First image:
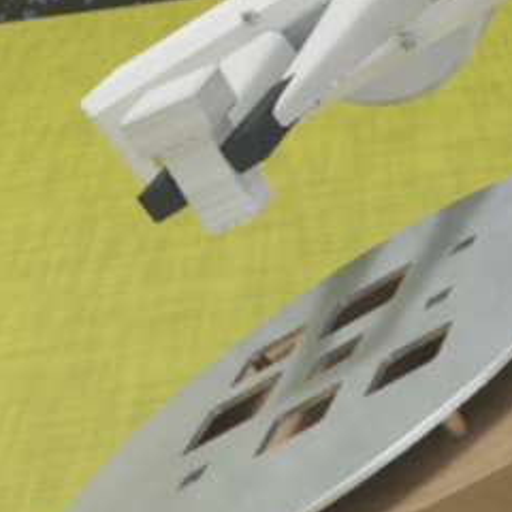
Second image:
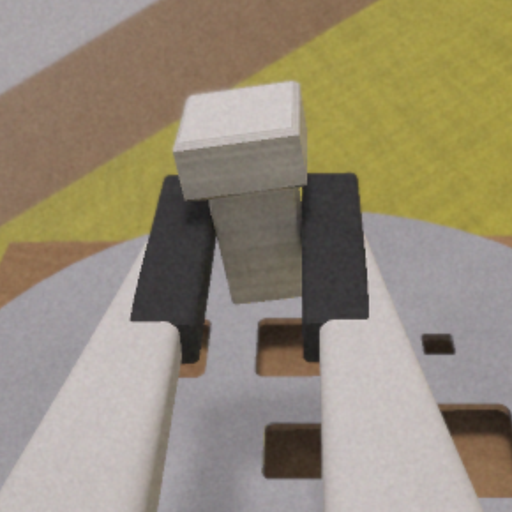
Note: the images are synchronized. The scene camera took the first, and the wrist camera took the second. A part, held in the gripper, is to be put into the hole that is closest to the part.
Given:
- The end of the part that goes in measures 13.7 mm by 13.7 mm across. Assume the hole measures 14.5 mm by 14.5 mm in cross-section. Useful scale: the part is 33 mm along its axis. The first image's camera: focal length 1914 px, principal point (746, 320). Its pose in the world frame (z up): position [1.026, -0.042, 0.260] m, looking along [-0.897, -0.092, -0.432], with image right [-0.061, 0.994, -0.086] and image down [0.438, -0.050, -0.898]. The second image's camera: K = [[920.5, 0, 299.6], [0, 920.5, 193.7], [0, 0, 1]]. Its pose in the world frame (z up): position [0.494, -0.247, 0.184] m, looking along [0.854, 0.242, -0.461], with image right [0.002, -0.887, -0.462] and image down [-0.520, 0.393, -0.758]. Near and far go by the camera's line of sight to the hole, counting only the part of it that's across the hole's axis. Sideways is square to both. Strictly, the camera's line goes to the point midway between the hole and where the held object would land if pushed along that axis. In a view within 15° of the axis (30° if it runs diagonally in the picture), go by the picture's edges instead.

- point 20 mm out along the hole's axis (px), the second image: (298, 373)
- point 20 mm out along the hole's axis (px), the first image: (283, 290)
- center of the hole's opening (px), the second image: (300, 449)
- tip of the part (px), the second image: (272, 278)
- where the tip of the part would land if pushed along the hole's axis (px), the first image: (346, 351)
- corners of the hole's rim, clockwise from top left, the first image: (317, 355), (364, 329), (350, 356), (301, 383)
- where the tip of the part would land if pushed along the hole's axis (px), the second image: (279, 444)
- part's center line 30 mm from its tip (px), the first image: (174, 101)
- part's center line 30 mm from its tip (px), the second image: (241, 125)
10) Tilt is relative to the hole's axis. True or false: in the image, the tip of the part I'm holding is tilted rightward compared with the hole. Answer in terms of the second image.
True
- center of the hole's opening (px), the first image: (333, 356)
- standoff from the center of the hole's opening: 41 mm
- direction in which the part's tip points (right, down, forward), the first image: [0.40, 0.82, 0.40]
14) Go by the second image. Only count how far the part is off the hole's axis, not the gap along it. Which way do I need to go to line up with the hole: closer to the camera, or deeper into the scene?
Closer to the camera.
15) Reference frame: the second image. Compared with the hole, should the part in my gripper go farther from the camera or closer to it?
It should go closer to the camera.
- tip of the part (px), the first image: (241, 214)
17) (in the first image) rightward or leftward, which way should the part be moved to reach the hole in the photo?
leftward
